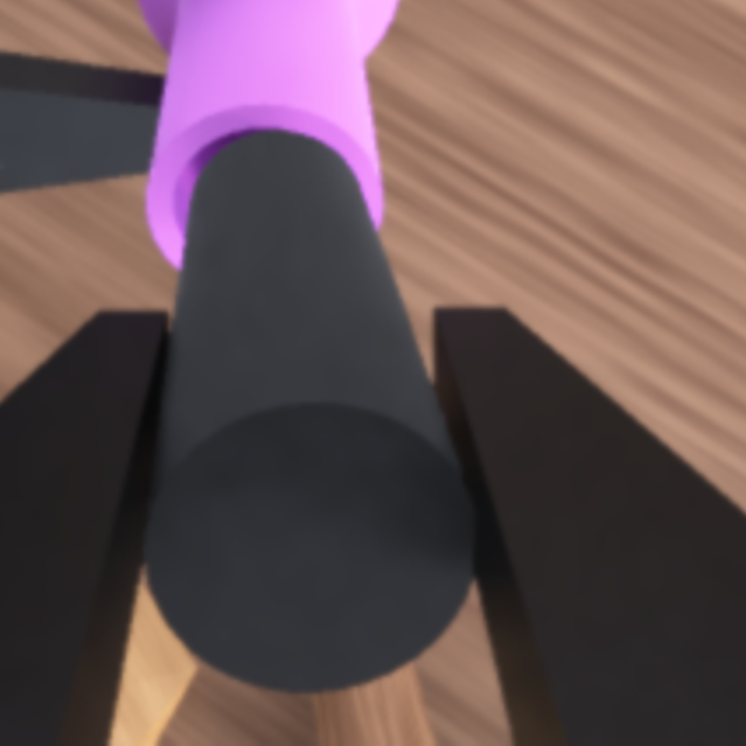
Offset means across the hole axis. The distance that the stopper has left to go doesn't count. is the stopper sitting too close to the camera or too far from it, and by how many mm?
too close to the camera, 3.0 mm
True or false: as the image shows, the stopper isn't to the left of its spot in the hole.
True
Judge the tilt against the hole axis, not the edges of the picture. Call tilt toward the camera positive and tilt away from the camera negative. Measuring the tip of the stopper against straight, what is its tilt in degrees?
-10.0°
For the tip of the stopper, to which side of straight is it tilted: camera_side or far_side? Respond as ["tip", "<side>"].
["tip", "far_side"]
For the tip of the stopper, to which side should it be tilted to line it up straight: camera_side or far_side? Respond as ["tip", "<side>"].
["tip", "camera_side"]
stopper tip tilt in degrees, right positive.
-2.5
